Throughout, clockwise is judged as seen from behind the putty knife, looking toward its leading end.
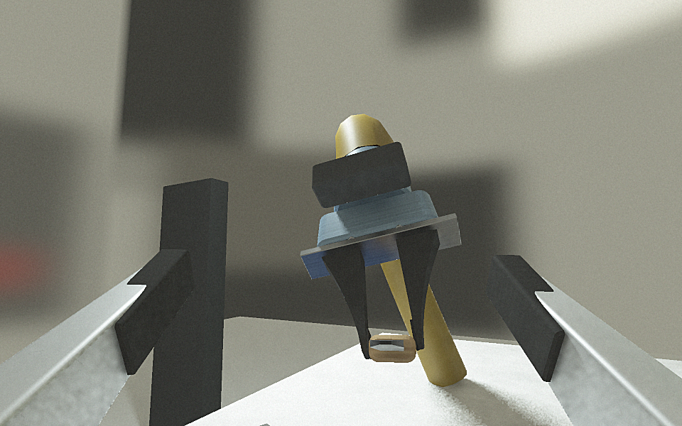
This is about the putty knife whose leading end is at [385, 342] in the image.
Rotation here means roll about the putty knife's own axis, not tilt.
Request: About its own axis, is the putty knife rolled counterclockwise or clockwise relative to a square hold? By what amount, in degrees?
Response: 10° counterclockwise
